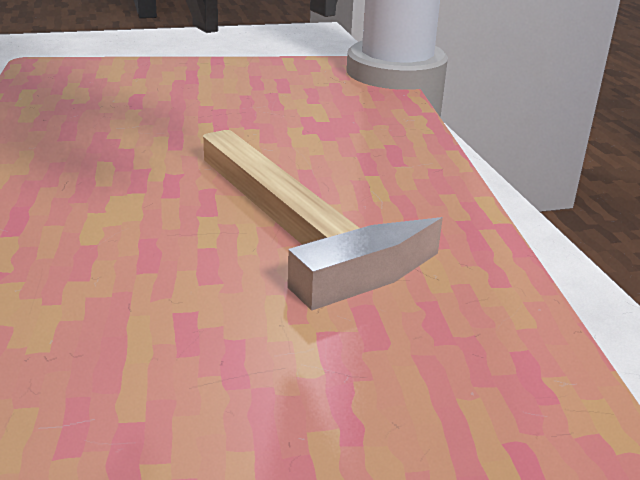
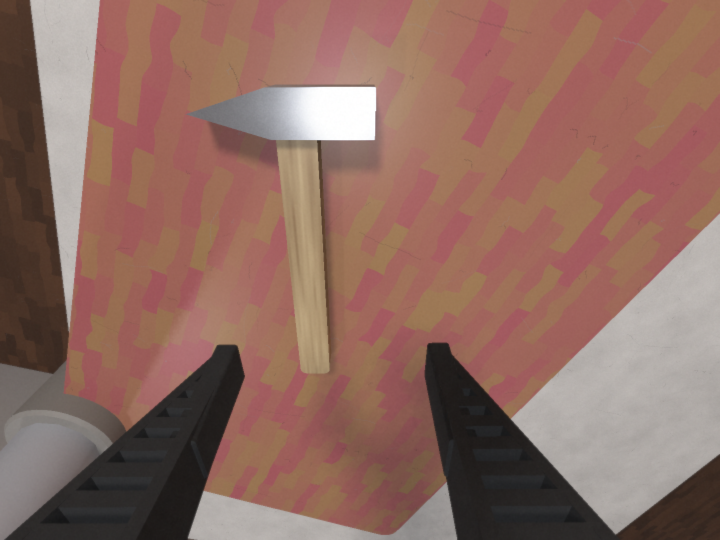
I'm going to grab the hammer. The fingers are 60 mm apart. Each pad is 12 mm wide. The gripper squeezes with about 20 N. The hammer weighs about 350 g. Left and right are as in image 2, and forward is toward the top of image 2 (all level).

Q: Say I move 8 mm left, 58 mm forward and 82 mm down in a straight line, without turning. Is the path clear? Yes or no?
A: Yes
